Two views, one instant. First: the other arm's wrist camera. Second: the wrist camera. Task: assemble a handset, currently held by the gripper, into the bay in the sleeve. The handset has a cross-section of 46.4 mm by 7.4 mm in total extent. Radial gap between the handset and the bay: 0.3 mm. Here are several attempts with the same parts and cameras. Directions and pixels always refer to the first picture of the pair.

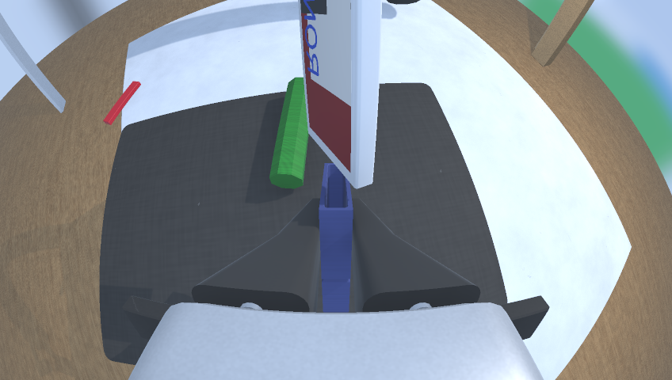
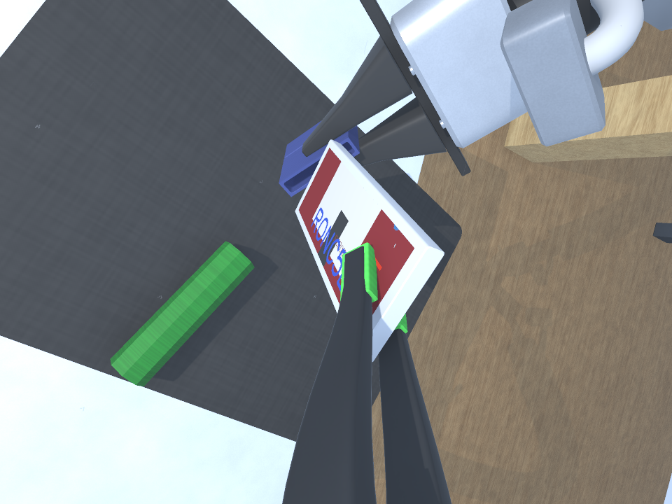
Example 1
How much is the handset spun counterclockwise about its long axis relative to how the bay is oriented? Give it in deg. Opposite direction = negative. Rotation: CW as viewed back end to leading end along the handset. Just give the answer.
+26
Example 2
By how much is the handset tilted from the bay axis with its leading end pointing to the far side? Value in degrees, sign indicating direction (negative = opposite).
+17
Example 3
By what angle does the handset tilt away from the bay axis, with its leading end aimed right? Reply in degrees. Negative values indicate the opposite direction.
+1

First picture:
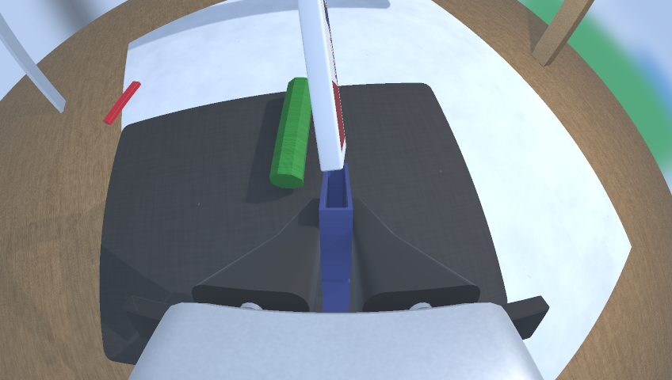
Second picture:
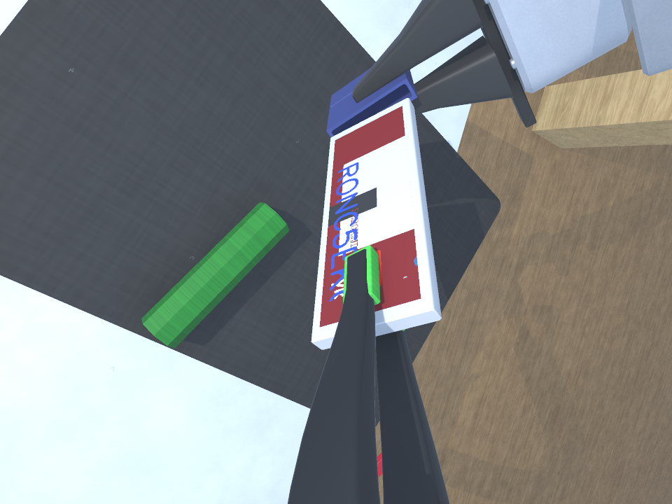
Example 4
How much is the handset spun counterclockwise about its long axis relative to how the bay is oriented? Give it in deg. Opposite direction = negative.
-3
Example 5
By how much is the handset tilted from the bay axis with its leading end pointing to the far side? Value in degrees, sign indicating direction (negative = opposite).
-6
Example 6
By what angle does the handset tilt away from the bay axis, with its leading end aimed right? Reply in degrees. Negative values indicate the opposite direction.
+7

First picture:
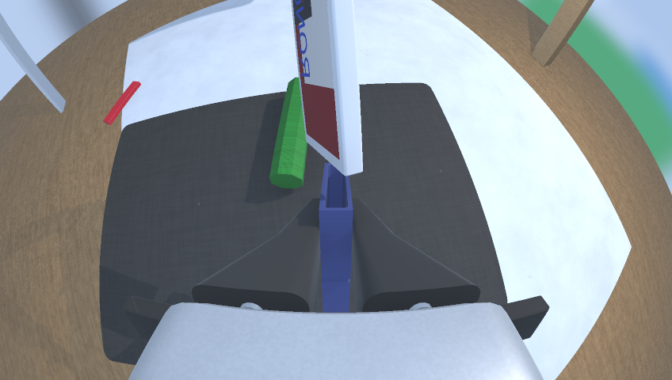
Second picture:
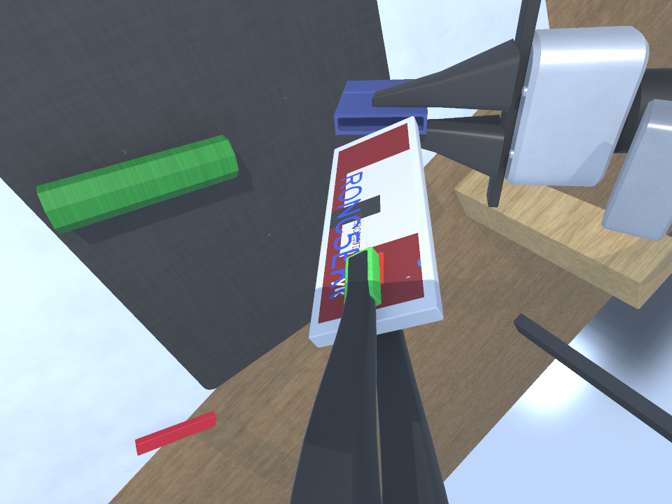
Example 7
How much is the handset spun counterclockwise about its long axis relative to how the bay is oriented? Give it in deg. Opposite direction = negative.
+23
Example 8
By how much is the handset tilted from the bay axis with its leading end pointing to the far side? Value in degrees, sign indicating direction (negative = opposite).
+5
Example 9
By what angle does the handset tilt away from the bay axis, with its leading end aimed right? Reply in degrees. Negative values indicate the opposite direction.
+4

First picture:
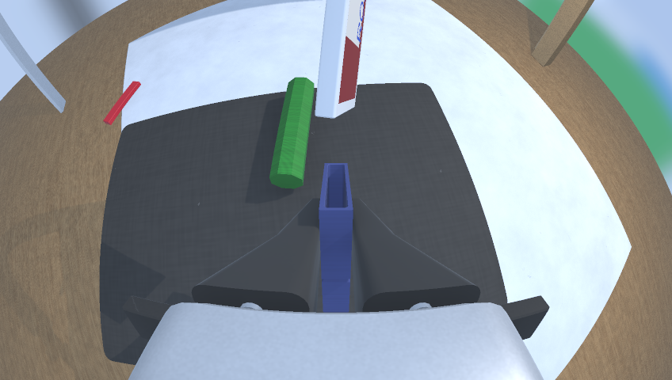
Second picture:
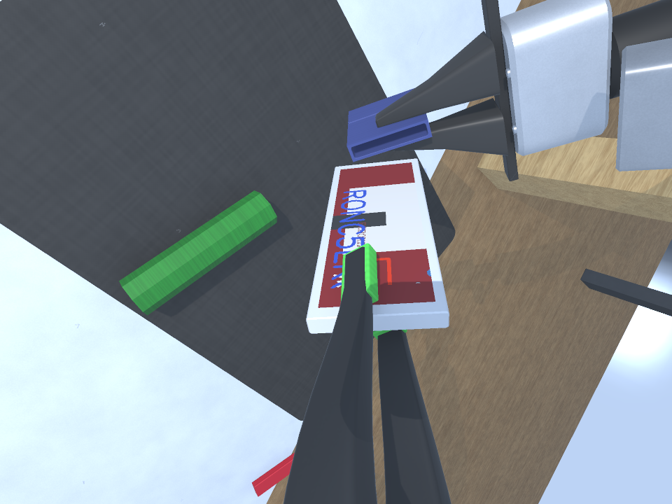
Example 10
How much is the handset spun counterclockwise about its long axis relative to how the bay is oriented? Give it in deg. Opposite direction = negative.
-12
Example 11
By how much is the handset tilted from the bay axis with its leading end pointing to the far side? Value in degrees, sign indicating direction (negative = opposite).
0
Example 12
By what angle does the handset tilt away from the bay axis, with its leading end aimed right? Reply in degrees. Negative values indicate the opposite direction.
-6

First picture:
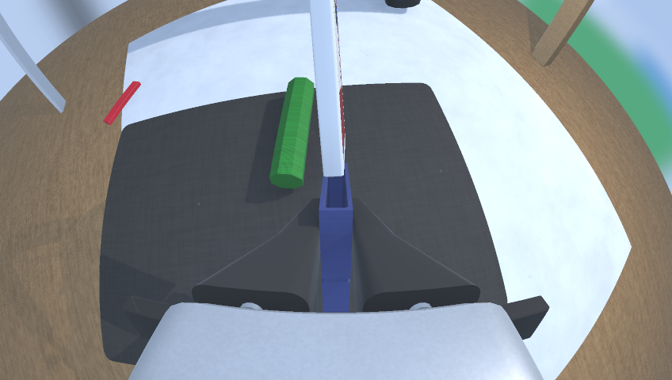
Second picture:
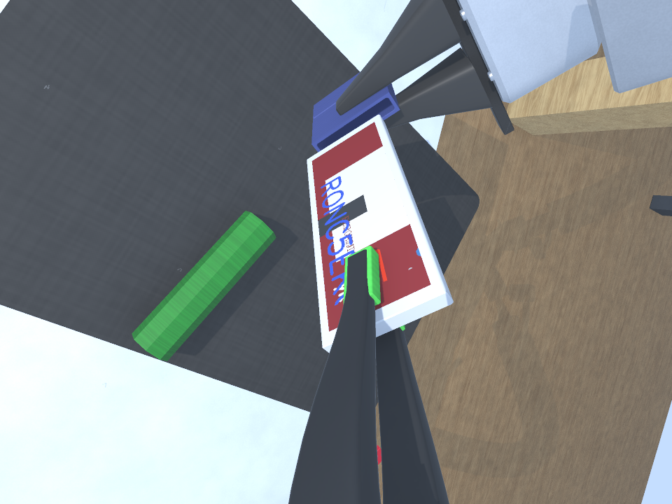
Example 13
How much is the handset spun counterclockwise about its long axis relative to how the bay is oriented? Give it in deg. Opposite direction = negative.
-3
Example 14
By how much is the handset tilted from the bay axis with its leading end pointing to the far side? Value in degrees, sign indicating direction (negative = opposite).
+3
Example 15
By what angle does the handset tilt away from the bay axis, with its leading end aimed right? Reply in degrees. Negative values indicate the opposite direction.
+4
